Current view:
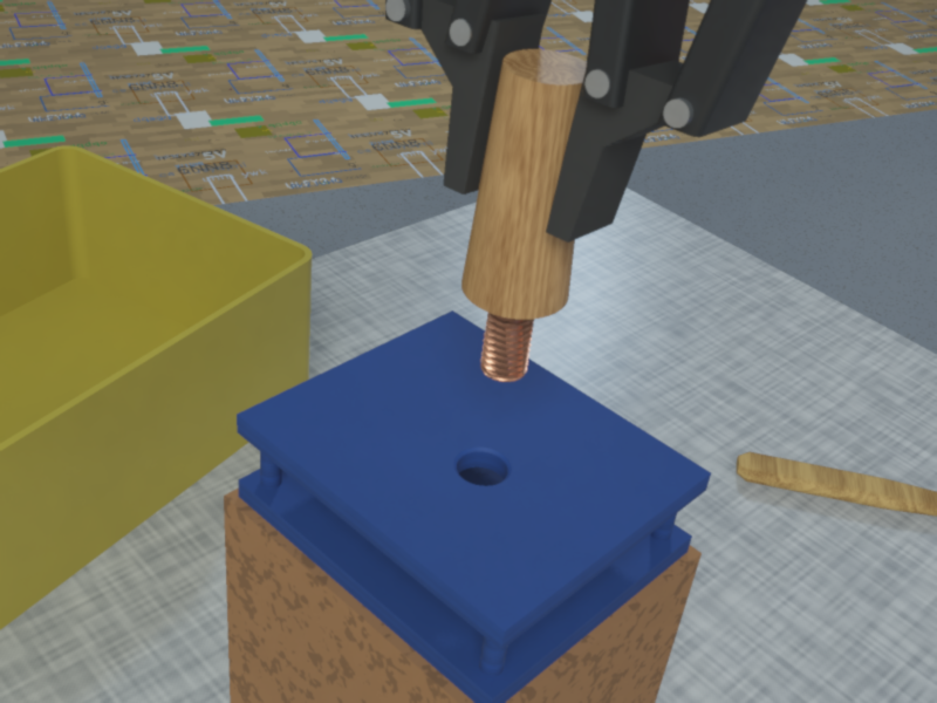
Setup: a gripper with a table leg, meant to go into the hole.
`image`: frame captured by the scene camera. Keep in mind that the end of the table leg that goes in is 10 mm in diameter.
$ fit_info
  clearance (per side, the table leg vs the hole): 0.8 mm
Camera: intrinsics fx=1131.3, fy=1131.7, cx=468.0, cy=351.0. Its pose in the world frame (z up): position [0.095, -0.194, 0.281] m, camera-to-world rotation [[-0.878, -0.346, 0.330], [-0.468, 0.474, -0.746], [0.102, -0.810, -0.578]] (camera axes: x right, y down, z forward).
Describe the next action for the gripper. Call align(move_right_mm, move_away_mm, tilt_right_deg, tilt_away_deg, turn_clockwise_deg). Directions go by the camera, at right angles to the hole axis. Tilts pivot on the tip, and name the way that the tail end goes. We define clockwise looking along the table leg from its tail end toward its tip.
align(-1.3, -2.1, 0, 0, 0)
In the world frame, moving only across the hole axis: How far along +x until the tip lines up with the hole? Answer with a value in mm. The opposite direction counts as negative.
0.5
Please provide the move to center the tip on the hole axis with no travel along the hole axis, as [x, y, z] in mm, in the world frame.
[0.5, 2.4, 0.0]
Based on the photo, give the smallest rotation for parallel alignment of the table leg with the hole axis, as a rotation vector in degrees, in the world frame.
[0, 0, 0]
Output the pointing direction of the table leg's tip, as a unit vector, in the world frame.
[0.00, 0.00, -1.00]
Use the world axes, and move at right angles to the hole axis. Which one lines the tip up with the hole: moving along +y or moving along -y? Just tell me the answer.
+y
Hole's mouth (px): (482, 466)
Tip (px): (503, 369)
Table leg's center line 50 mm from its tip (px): (535, 152)
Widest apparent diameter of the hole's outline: 52 px
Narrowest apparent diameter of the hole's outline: 34 px
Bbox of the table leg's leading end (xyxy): [480, 355, 525, 382]
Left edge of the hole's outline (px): (457, 462)
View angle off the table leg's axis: 54 degrees
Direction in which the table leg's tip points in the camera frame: [-0.10, 0.81, 0.58]
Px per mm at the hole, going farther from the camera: 3.0
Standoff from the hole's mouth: 25.7 mm
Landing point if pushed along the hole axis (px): (489, 460)
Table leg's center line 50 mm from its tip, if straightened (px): (535, 152)
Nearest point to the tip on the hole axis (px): (496, 373)
